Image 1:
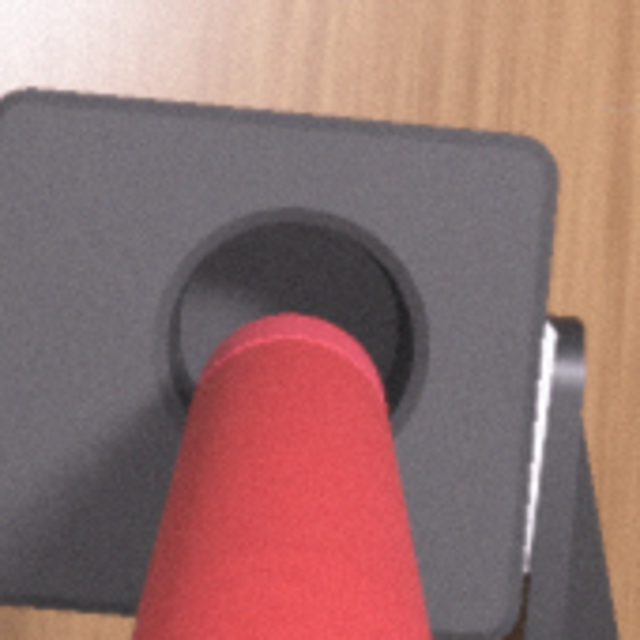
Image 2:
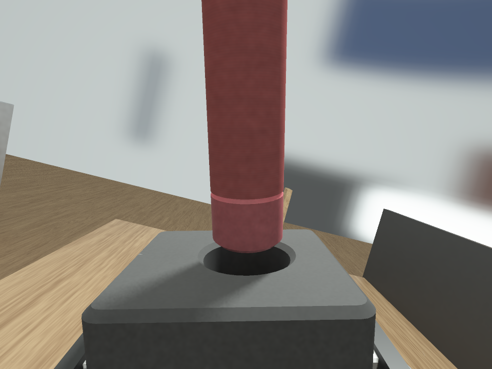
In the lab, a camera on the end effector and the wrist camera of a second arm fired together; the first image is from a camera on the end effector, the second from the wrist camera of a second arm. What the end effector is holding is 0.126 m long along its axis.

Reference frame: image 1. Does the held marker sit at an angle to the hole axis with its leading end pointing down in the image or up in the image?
Up
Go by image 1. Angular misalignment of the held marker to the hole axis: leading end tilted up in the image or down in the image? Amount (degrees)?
Up, 6 degrees
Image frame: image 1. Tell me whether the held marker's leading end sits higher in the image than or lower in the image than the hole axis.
Lower
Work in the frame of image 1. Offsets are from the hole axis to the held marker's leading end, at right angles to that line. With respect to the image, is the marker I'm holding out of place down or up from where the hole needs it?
down
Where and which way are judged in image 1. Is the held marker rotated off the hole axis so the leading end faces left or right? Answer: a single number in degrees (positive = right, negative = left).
+1
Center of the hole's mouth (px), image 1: x=291, y=346
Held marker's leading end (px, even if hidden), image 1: x=289, y=406
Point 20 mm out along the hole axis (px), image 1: x=293, y=364
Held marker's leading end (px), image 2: x=247, y=238
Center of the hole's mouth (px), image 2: x=246, y=253
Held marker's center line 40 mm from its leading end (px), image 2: x=245, y=62
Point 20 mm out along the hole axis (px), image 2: x=245, y=178
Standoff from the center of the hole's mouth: 5.8 mm
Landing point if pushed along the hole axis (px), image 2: x=247, y=260
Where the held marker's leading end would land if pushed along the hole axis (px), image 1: x=288, y=400
